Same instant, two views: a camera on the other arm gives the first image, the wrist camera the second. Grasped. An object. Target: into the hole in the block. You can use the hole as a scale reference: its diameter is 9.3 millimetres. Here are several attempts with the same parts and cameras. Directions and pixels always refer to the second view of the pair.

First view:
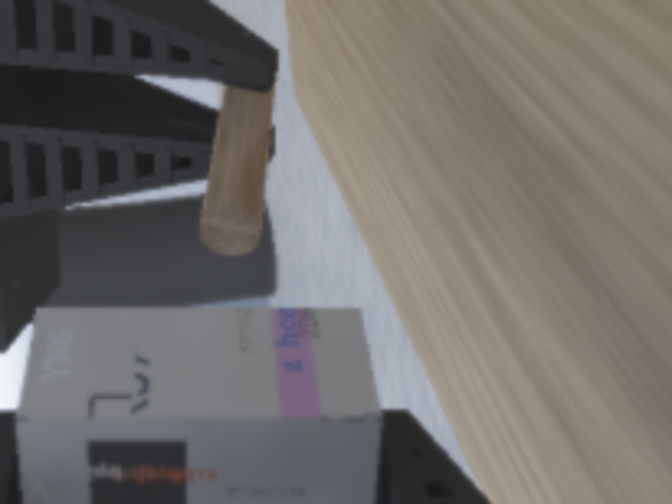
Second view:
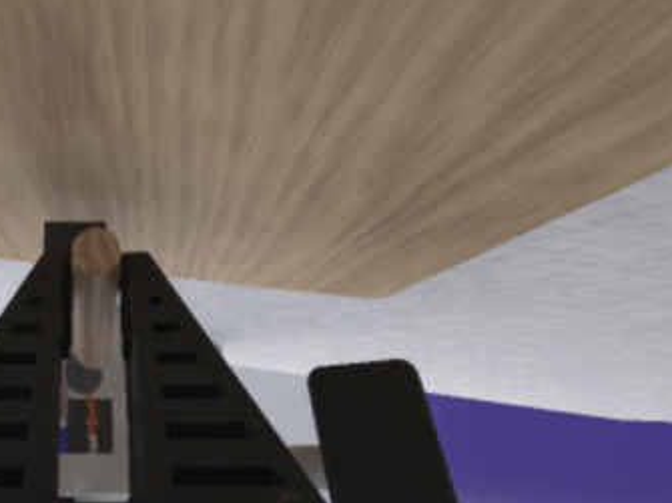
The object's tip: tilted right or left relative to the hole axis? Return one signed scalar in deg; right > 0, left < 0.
-1

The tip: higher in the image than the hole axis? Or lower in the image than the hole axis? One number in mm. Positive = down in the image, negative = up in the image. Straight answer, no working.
-0.1

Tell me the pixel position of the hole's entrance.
(84, 371)

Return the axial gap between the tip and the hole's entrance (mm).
22.4

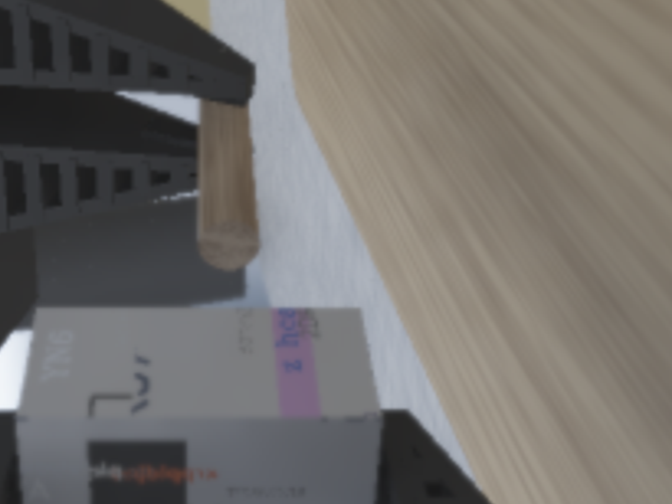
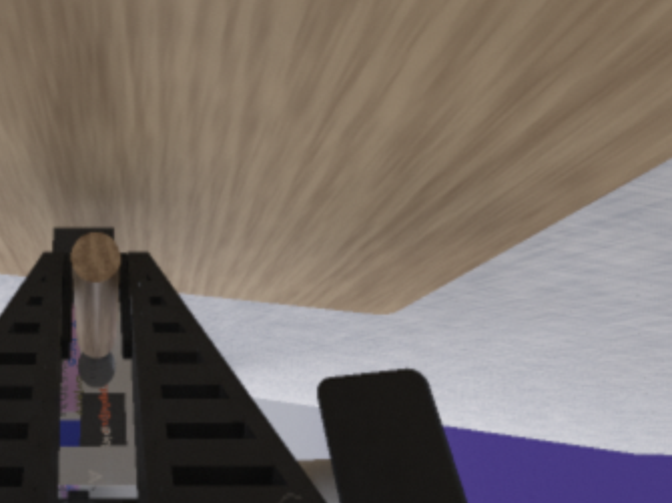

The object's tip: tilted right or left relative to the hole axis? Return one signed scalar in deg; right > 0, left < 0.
0

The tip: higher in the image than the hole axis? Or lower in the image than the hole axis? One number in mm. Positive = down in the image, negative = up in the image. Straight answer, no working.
0.0

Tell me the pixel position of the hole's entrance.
(96, 365)

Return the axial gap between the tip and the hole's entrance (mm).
22.5
